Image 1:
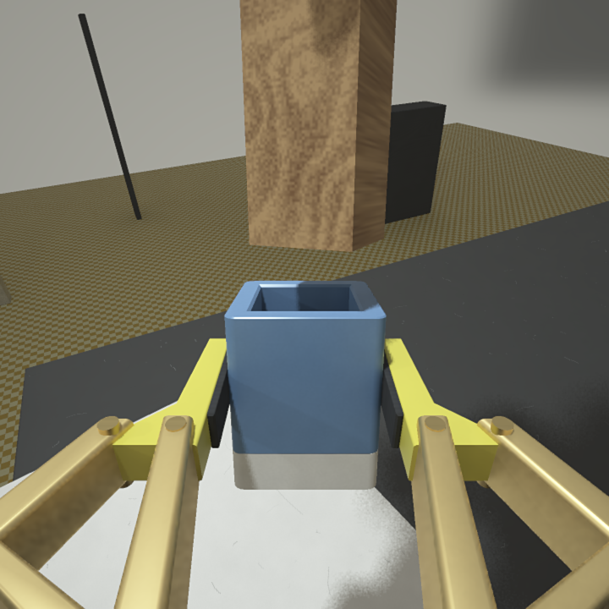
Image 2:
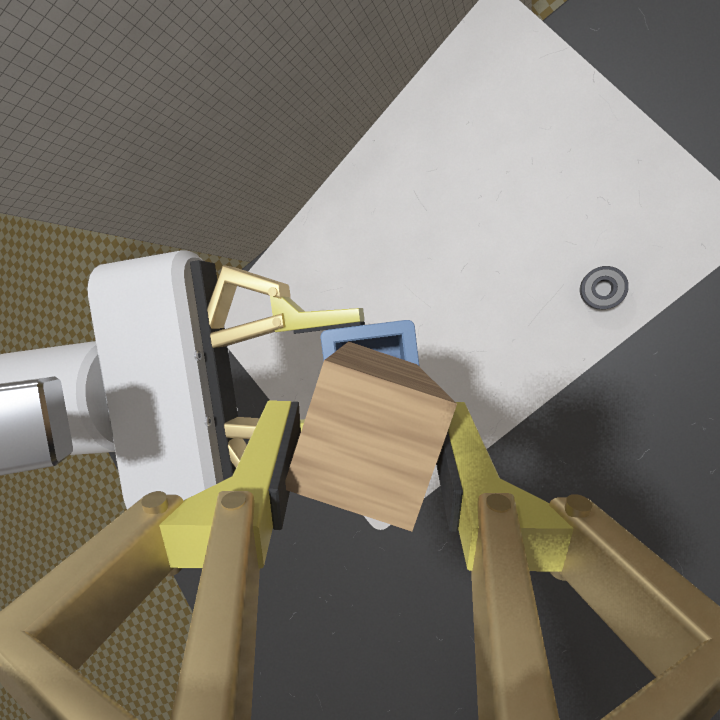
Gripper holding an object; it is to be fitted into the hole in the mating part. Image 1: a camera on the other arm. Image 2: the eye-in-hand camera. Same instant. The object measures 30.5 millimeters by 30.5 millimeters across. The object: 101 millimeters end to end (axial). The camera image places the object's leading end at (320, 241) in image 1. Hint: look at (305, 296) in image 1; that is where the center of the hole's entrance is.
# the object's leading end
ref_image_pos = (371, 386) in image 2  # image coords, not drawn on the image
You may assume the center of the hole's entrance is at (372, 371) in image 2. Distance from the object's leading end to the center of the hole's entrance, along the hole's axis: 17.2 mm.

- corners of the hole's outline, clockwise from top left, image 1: (261, 284), (349, 284), (361, 310), (249, 310)
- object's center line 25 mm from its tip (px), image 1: (321, 152)
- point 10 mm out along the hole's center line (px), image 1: (305, 264)
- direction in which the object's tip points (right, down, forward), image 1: [0.00, 0.96, 0.29]
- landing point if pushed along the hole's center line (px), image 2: (371, 381)
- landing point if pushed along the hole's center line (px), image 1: (319, 296)

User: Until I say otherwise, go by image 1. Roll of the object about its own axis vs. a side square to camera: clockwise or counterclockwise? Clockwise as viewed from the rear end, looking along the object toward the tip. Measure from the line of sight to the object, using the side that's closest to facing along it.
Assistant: clockwise

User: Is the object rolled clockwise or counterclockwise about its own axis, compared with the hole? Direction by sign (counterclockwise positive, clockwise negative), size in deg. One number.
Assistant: -25

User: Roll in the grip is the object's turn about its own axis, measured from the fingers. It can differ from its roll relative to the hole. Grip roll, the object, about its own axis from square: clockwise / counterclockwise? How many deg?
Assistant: 18° clockwise

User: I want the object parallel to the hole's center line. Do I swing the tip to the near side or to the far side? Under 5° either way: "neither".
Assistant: neither
